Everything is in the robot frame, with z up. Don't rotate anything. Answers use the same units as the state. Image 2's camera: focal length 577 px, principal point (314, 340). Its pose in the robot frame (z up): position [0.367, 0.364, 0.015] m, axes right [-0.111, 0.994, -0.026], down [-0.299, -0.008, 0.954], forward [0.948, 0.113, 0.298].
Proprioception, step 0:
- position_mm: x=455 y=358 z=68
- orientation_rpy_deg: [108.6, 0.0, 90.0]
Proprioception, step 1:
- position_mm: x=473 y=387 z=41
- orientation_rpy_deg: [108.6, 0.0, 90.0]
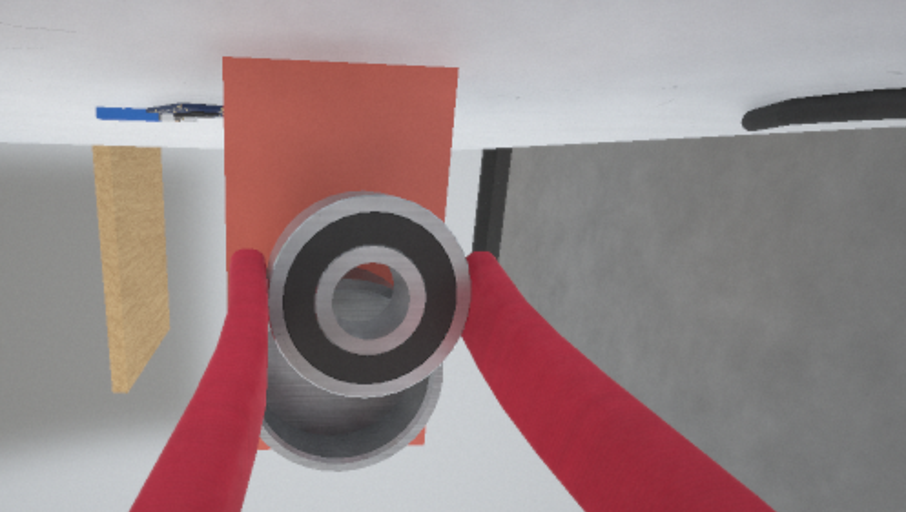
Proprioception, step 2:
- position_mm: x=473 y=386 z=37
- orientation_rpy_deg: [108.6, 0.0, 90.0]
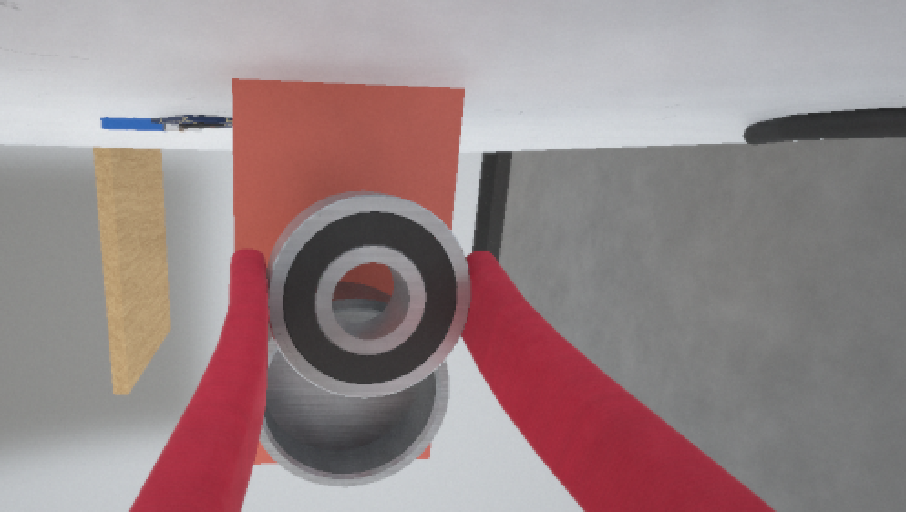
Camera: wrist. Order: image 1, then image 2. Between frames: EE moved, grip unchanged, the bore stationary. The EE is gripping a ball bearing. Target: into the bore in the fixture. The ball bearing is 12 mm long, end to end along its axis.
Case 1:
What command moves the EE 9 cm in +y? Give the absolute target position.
x=473 y=476 z=37
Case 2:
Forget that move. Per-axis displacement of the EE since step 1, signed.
x=0 y=-1 z=-4
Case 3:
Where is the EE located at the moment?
x=473 y=386 z=37
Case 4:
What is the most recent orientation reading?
[108.6, 0.0, 90.0]
